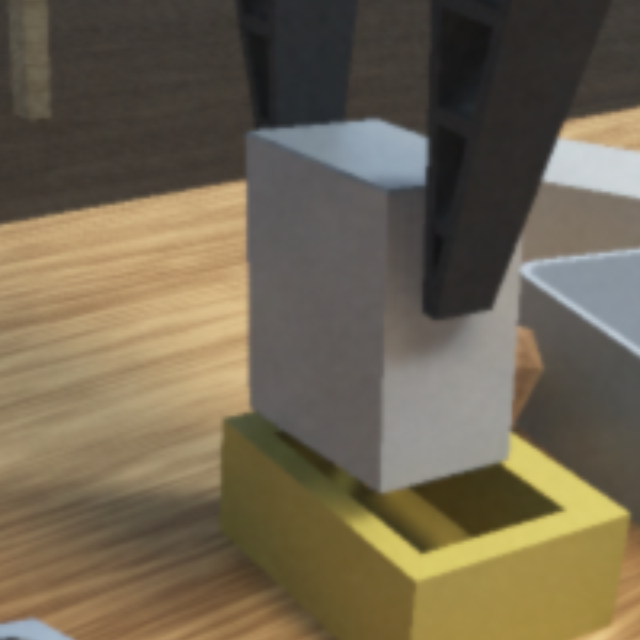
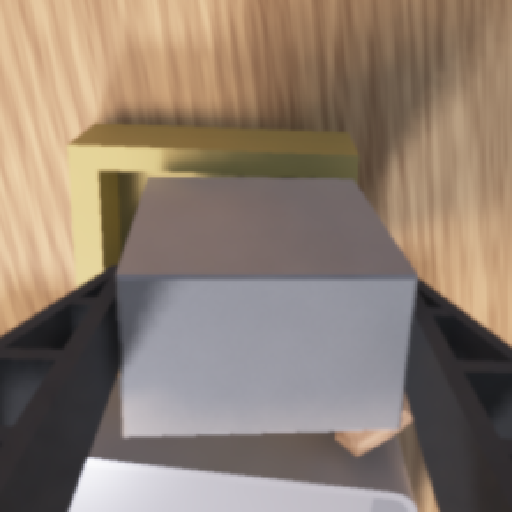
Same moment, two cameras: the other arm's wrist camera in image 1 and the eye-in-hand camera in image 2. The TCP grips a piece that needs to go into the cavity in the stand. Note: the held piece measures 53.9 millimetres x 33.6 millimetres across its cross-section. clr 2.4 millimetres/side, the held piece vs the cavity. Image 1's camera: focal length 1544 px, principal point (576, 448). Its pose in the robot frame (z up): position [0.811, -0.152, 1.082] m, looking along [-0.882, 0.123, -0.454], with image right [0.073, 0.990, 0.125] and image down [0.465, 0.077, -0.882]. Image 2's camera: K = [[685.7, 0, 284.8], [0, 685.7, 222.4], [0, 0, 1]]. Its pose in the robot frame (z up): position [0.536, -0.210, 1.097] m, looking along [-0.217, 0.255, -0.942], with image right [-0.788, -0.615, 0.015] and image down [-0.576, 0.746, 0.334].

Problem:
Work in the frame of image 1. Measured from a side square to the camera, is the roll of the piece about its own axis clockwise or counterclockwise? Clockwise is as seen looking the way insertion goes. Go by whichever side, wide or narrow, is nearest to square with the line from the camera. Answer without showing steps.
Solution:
Counterclockwise
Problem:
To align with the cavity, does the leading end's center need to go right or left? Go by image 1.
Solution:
Right
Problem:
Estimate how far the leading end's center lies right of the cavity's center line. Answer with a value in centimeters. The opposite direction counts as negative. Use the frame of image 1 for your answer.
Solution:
-1.0
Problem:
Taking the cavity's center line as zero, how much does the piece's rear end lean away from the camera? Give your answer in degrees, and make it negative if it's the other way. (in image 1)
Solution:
4
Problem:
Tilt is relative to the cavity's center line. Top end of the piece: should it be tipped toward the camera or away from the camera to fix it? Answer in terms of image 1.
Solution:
toward
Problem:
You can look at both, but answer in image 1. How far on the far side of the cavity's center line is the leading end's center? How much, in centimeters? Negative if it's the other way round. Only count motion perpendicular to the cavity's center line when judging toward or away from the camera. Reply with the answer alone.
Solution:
0.8
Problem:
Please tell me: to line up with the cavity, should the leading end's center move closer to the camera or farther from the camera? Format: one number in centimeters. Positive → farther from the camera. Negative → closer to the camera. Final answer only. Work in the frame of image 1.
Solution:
-0.8
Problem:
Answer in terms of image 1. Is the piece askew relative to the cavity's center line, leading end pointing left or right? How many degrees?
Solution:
3° right
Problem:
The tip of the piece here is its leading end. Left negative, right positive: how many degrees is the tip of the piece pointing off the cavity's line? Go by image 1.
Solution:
3°
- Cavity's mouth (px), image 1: (416, 470)
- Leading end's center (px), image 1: (376, 435)
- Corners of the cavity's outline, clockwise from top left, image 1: (272, 433), (413, 400), (567, 510), (421, 554)
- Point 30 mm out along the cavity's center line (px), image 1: (427, 347)
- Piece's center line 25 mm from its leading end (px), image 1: (378, 329)
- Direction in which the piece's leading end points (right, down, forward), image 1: [-0.07, 0.91, 0.40]
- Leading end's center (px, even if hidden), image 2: (250, 236)
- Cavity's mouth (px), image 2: (207, 240)
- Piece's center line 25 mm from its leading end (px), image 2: (255, 273)
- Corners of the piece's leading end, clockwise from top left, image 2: (151, 178), (349, 180), (341, 289), (154, 290)
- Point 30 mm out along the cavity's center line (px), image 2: (195, 285)
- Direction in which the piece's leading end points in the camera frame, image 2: [-0.10, -0.34, 0.94]
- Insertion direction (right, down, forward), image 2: [-0.02, -0.33, 0.94]
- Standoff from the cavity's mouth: 0.4 cm
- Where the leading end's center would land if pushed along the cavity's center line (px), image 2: (250, 231)
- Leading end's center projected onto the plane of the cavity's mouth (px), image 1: (374, 450)
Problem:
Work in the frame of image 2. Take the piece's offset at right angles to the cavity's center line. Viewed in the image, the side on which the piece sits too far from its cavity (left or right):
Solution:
Right
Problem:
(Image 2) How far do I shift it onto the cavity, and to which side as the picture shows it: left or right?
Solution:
12 mm to the left
